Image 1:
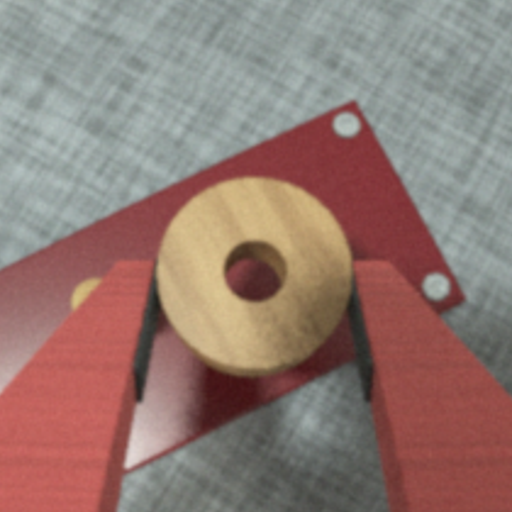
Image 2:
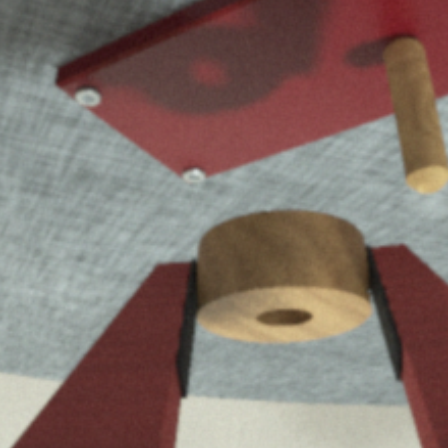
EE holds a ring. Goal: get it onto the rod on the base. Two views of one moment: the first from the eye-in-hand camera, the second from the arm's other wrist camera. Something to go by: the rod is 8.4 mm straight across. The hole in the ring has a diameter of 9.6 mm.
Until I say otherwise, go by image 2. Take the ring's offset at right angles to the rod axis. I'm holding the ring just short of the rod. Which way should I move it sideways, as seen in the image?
Right.
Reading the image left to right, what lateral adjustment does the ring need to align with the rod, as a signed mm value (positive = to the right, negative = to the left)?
+27.5 mm
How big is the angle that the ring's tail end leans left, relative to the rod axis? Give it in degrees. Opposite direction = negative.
+1.1
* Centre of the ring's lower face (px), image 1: (252, 287)
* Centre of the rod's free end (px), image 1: (93, 300)
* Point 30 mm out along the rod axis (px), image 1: (58, 263)
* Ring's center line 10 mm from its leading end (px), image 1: (254, 275)
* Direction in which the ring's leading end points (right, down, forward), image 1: [-0.03, 0.18, 0.98]
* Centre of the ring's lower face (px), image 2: (281, 246)
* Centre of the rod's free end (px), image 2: (430, 187)
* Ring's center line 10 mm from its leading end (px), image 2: (283, 300)
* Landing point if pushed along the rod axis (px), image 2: (278, 200)
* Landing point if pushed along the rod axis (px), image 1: (251, 297)
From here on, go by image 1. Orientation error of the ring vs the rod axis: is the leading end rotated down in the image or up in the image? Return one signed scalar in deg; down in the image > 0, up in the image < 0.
0.0
